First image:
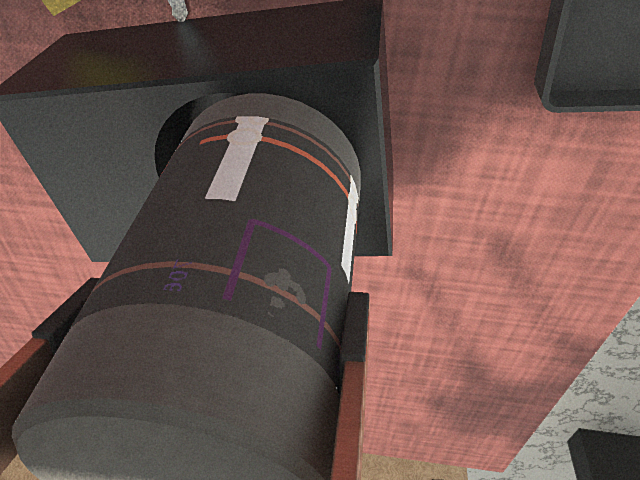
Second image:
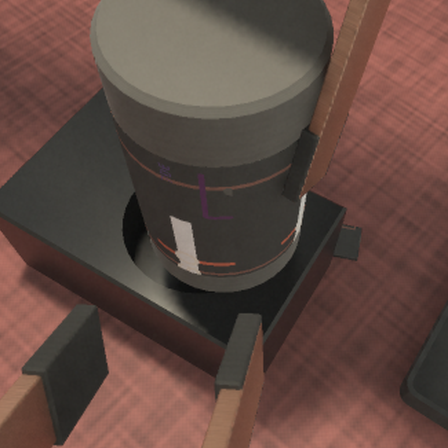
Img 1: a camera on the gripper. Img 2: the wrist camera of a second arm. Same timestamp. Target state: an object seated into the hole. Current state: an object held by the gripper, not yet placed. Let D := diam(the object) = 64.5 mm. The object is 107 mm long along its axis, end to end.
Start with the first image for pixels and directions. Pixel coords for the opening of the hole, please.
x=246, y=178
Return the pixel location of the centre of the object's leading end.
x=271, y=173
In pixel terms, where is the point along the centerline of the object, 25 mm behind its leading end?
x=256, y=219
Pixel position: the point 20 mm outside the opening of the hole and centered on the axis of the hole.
x=233, y=214
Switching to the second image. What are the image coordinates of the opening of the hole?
x=202, y=220
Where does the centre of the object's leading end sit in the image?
x=225, y=225
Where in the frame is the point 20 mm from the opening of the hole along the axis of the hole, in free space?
x=199, y=195
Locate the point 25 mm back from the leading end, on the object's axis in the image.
x=223, y=193
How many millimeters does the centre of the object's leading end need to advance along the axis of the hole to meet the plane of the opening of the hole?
1.0 mm
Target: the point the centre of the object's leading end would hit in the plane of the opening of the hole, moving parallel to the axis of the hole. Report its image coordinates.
x=225, y=227
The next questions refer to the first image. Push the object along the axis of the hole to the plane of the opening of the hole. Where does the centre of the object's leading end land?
x=271, y=171
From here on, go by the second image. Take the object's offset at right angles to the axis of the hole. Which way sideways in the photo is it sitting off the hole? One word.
right
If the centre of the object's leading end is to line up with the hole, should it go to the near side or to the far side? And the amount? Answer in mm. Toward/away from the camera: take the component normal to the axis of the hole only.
4.2 mm to the far side
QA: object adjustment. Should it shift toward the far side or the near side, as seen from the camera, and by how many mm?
Far side, 4.2 mm
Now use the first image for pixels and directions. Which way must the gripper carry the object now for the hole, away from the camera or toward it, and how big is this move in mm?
Away from the camera, 7.1 mm.
